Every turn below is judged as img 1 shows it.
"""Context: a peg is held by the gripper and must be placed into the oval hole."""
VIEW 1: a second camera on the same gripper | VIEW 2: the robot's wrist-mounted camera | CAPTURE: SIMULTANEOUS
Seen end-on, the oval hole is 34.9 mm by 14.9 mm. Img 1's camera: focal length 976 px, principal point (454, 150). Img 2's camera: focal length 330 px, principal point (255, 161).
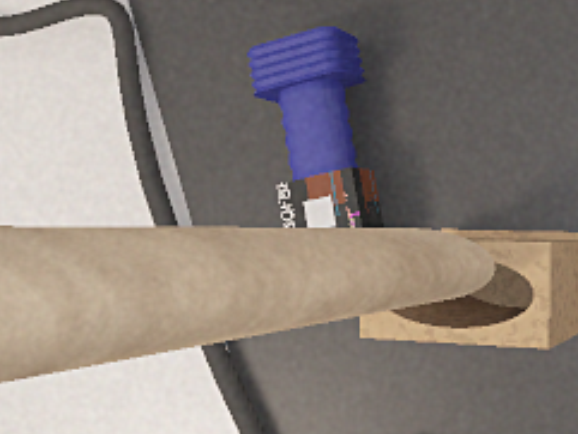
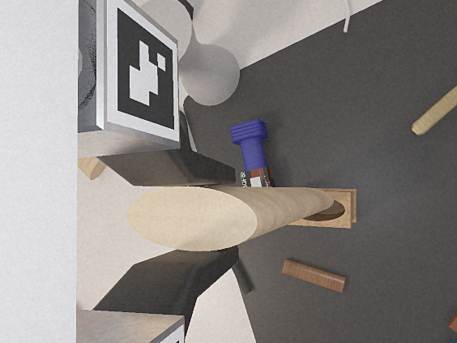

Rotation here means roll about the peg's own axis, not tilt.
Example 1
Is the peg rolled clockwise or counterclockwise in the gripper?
clockwise
